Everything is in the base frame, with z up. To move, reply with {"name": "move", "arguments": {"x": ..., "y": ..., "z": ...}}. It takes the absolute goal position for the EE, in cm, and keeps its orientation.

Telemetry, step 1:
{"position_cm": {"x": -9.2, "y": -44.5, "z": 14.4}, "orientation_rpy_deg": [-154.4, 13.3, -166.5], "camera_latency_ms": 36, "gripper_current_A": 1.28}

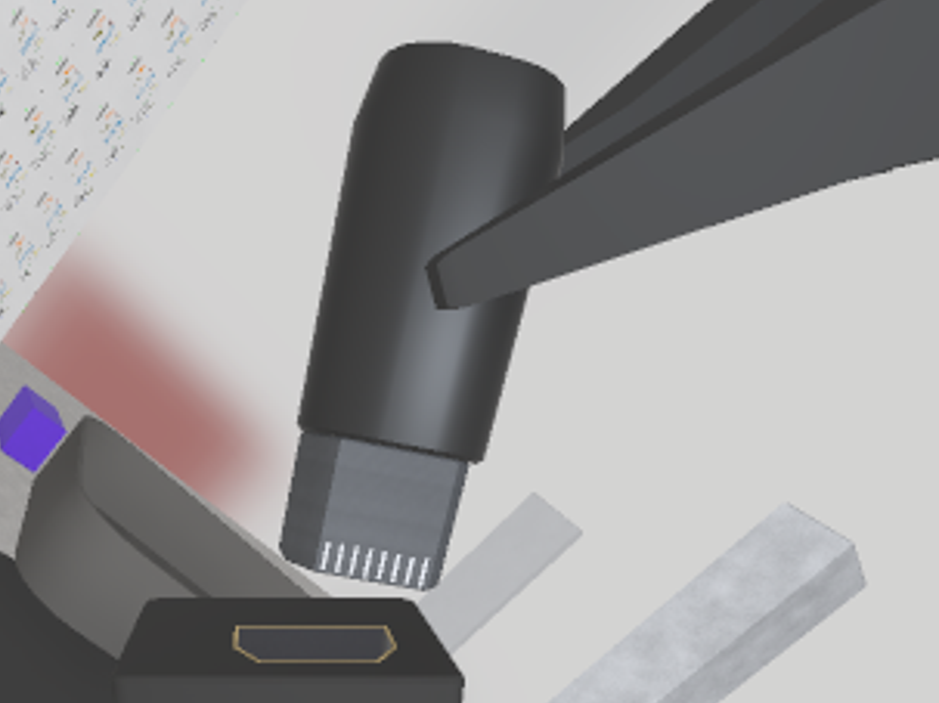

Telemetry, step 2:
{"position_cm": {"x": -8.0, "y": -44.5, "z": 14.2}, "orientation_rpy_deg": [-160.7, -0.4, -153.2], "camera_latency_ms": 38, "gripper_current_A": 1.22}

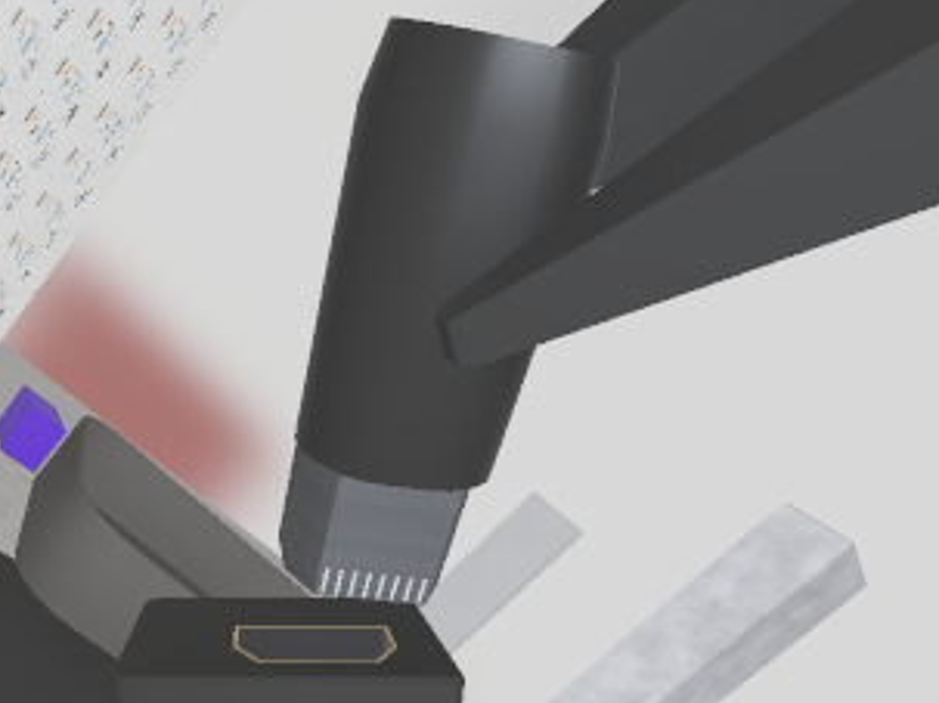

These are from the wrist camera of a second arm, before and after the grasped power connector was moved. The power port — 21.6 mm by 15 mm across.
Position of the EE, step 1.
{"x": -9.2, "y": -44.5, "z": 14.4}
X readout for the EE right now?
-8.0 cm
